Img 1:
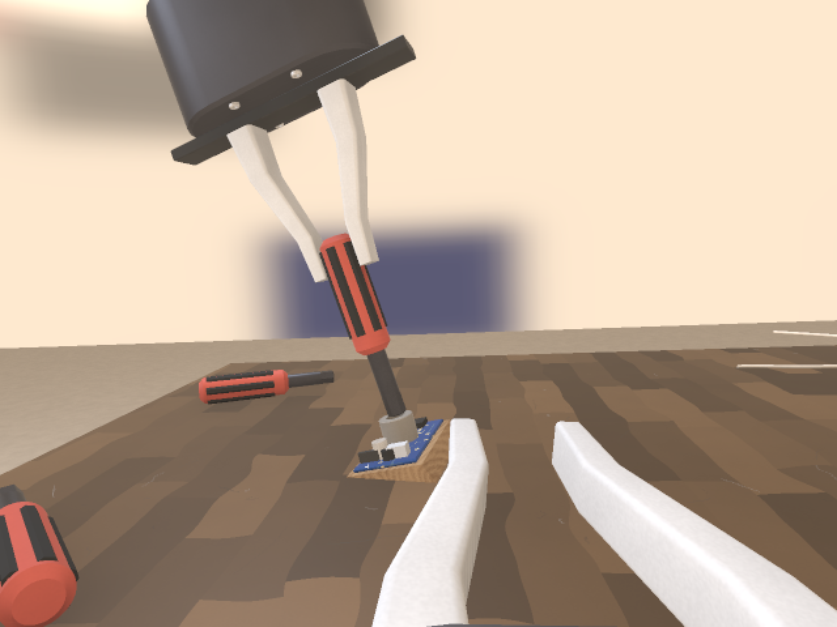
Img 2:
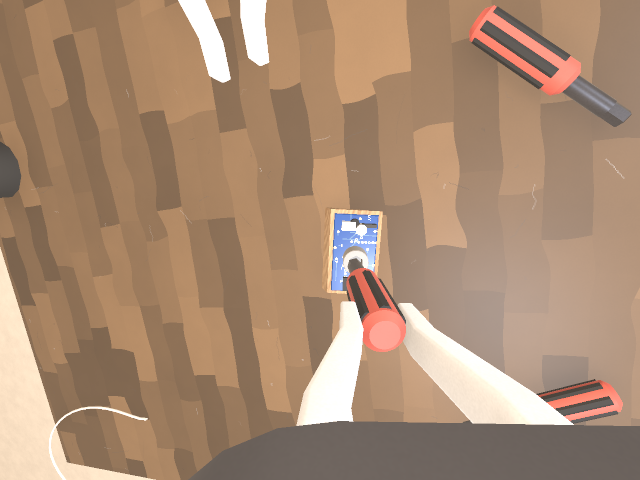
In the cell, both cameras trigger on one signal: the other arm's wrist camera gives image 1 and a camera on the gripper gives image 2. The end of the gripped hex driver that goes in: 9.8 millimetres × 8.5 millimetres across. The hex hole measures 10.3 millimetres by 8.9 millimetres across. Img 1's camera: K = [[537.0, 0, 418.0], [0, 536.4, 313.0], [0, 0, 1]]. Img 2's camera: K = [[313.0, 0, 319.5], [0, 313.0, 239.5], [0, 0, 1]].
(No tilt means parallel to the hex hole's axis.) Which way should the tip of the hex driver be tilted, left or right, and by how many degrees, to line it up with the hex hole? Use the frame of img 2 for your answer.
Right, 4.5 degrees
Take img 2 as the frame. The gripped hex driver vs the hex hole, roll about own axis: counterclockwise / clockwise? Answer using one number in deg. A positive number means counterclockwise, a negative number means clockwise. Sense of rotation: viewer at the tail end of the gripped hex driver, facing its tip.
-12.2
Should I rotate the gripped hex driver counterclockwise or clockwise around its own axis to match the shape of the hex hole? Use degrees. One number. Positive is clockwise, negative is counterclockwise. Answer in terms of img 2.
-12.2
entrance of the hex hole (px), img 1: (395, 415)
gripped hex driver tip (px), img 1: (397, 414)
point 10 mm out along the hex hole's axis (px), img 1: (390, 396)
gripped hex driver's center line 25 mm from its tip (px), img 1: (381, 367)
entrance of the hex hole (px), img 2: (355, 262)
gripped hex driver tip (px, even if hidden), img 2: (354, 264)
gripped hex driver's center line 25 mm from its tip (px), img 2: (359, 276)
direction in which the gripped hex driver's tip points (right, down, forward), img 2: [-0.02, -0.22, 0.98]
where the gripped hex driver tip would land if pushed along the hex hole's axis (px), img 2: (354, 264)
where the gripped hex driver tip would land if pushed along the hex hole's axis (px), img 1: (397, 414)
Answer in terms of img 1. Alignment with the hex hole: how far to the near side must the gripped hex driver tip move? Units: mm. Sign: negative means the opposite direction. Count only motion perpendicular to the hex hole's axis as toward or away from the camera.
0.6
